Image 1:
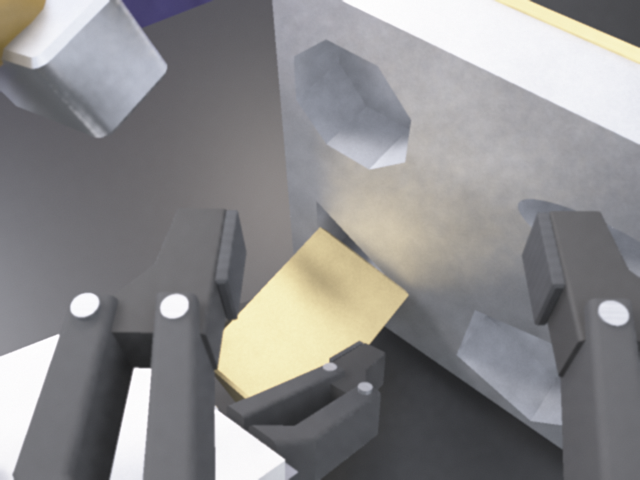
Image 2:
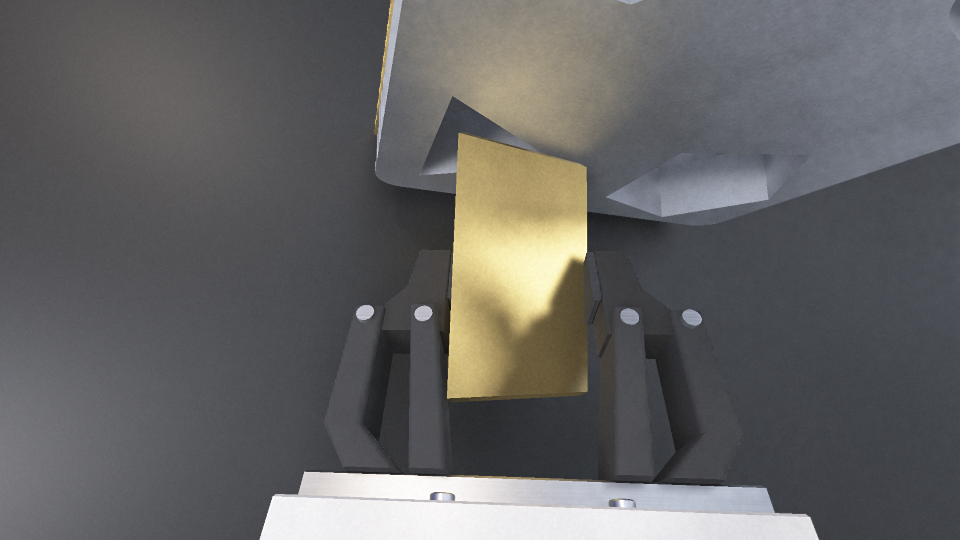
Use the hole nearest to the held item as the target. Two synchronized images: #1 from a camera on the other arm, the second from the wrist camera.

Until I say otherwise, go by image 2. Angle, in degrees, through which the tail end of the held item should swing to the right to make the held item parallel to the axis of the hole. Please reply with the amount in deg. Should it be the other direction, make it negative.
1

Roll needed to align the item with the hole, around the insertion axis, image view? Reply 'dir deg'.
cw 20

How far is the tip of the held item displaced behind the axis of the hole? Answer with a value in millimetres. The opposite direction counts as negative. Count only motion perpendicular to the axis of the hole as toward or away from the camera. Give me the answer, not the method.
5

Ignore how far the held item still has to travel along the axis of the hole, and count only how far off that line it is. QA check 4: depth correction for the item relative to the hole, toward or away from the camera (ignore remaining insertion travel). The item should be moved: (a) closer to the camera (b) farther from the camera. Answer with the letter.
a

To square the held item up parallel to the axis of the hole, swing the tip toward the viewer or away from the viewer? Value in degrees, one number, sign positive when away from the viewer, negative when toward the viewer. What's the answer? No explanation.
3

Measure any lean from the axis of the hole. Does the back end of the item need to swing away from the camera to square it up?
No

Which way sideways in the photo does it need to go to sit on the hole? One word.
left

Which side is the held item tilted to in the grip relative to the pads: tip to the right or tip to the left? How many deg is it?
Right, 1 degree

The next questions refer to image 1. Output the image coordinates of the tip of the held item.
(360, 270)

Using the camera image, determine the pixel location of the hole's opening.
(343, 253)

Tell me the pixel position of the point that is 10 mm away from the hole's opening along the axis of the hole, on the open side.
(328, 269)

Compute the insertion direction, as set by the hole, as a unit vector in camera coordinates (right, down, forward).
[0.63, -0.65, 0.43]

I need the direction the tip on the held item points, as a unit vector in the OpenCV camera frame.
[0.63, -0.68, 0.39]

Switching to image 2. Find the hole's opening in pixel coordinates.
(478, 150)

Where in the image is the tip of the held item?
(505, 162)

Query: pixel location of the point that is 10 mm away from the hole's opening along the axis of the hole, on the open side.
(477, 181)

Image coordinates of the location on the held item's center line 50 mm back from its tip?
(501, 322)

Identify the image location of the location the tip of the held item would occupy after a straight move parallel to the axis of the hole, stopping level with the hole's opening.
(505, 158)

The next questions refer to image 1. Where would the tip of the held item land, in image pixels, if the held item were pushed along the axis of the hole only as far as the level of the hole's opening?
(362, 268)
